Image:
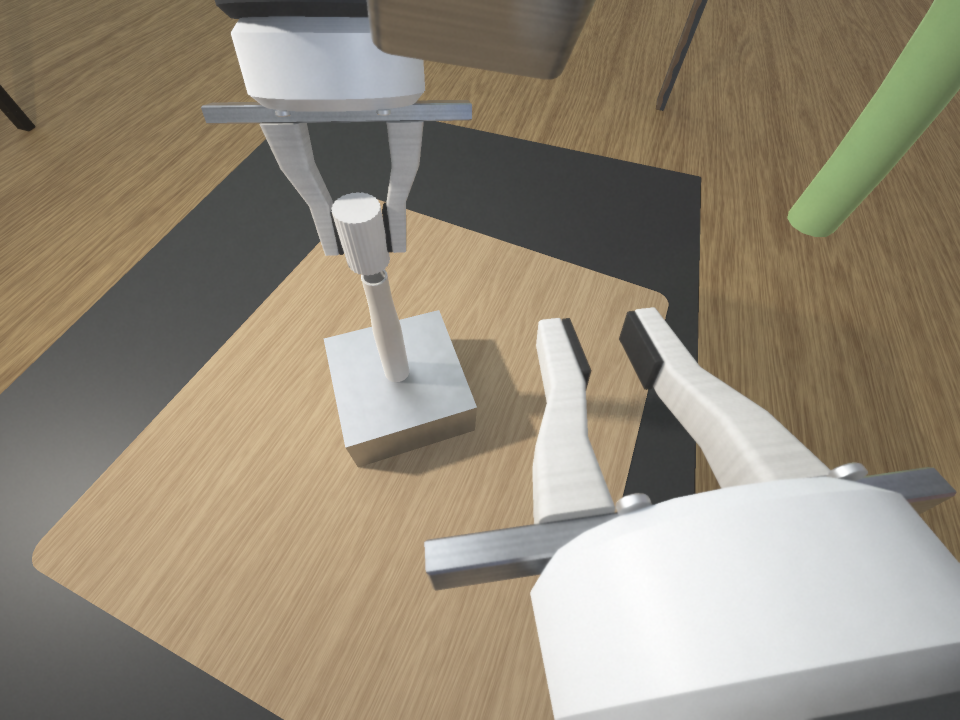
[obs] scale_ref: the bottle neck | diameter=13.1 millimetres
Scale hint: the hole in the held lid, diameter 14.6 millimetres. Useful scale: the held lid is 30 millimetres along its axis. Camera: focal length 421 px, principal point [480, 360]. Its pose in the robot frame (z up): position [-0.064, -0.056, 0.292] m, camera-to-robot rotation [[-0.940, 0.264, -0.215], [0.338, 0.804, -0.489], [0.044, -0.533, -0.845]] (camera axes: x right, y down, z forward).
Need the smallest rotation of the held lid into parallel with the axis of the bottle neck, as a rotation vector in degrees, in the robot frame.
[0, 0, 0]
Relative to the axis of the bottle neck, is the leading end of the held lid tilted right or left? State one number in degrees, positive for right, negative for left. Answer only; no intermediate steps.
0.0
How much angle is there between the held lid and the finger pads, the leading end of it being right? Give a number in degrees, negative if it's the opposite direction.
0.0
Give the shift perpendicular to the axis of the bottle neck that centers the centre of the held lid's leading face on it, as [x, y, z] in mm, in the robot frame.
[-0.7, 0.1, 0.0]
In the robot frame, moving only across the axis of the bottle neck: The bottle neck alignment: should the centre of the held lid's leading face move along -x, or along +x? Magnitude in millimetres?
0.7 mm -x
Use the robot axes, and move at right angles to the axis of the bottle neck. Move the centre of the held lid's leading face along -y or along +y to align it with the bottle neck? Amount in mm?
0.1 mm +y
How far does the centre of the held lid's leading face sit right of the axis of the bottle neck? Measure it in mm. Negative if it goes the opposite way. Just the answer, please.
-0.7
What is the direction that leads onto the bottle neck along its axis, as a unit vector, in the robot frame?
[0.00, 0.00, -1.00]
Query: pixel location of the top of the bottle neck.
[374, 275]
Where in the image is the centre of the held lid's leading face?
[368, 259]
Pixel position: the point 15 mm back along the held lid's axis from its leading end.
[362, 235]
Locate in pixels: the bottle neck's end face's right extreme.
[387, 273]
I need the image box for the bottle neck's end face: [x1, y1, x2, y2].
[360, 266, 387, 285]
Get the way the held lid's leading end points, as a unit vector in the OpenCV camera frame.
[-0.04, 0.53, 0.85]
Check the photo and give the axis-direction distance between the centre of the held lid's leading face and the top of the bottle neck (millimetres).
10.8
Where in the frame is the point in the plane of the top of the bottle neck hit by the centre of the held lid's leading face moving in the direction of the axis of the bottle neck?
[372, 275]
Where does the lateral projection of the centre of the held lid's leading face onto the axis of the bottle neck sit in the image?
[370, 259]
